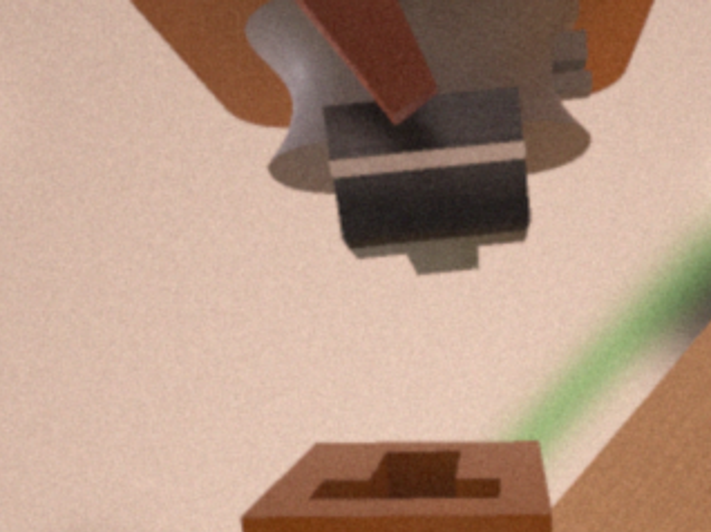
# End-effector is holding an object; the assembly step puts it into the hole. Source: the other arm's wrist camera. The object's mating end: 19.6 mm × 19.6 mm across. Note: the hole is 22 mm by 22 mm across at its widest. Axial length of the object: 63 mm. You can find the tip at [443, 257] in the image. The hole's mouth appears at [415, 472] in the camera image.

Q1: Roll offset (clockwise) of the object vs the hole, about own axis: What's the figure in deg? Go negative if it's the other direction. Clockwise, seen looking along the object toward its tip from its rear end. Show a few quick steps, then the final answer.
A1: Across its tip, its midline runs from [363, 266] to [523, 249]
Matched to the hole, that would run from [364, 266] to [523, 248]
So it's rolled about 2° counterclockwise
Answer: -2
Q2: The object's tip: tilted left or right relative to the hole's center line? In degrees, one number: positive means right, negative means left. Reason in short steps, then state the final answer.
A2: Tip at [443, 257]
20 mm back along its center line: [421, 70]
If it were straight, that would be at [436, 57]
The difference has a component of 15.1 px left
At about 9.23 px/mm, that's 15.1 / 9.23 = 1.6 mm
Its rear end leans asin(1.6 / 20) = 5° that way, so its tip points right
Answer: 5
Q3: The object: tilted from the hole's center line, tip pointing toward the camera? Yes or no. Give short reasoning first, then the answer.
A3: If it were straight, the object would be seen about 90° from end-on
It's seen about 101° from end-on
Its rear end leans 101 - 90 = 11° away from the camera, so its tip points toward the camera
Answer: Yes
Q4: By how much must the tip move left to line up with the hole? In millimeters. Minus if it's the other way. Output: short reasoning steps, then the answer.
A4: Tip at [443, 257], hole at [415, 472]
Gap along the axis ≈ 25.7 mm
Pushed straight in, it lands at [452, 471]
Its miss has a component of 37.1 px right
Scale that way ≈ 7.82 px/mm
Offset = 37.1 / 7.82 = 4.7 mm
Answer: 4.7
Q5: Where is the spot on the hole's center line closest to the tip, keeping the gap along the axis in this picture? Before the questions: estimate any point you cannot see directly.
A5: [402, 258]
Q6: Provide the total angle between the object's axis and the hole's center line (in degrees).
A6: 12°
